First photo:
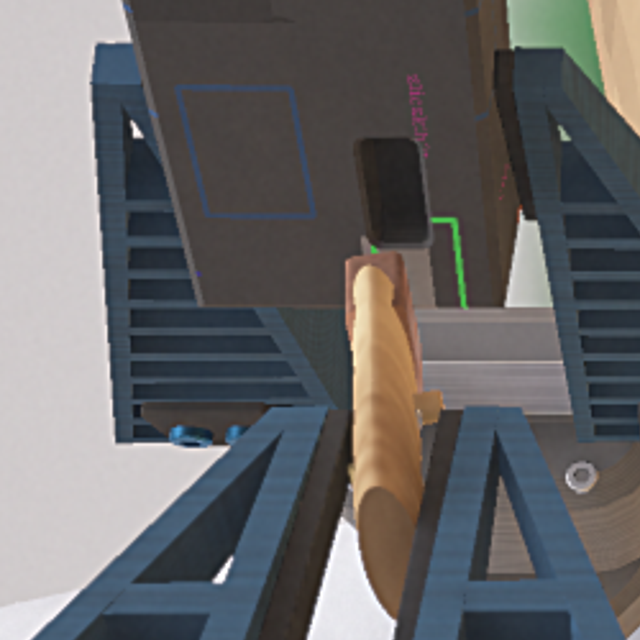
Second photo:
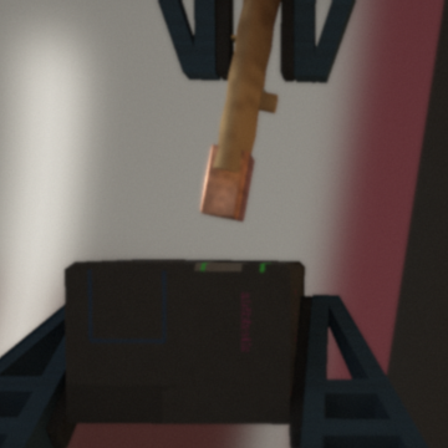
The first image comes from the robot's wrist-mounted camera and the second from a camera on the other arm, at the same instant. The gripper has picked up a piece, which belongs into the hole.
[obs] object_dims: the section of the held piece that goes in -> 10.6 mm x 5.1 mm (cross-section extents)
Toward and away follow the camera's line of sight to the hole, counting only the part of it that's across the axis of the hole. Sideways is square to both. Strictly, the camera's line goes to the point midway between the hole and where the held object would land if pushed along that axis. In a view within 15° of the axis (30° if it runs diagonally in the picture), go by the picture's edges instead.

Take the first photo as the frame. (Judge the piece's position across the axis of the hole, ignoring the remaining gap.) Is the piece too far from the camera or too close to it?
Too far from the camera, by 7.3 mm.

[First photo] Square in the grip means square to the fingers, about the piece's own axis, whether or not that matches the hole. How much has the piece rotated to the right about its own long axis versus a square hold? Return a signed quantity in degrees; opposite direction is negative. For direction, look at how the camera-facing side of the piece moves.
-3

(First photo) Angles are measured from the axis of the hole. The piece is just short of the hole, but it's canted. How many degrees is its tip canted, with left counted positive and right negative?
+10°

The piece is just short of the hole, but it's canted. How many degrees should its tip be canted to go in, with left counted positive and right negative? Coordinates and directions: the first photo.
-10°

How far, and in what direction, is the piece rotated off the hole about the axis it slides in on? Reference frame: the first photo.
3 degrees counterclockwise

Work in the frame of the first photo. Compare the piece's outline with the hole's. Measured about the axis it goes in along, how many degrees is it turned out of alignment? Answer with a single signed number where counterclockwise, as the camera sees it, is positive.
+3 degrees
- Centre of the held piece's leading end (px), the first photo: [383, 300]
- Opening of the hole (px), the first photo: [394, 194]
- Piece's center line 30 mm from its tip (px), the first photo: [391, 522]
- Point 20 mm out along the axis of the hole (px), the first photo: [355, 319]
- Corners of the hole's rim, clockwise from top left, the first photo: [356, 140], [416, 141], [429, 245], [372, 245]
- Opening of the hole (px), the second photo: [237, 261]
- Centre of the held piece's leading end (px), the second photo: [222, 218]
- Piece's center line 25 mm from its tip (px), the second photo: [255, 37]
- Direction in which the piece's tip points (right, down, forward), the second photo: [-0.19, 0.98, 0.06]
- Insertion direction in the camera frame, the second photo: [-0.01, 1.00, 0.07]
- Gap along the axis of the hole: 6.2 mm
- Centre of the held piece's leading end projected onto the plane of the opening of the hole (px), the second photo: [222, 262]
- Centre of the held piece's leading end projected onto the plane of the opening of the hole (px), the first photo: [394, 264]

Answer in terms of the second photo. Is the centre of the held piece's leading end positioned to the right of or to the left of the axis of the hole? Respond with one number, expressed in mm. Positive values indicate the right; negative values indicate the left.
-2.1

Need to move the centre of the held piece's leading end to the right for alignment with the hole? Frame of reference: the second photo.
Yes
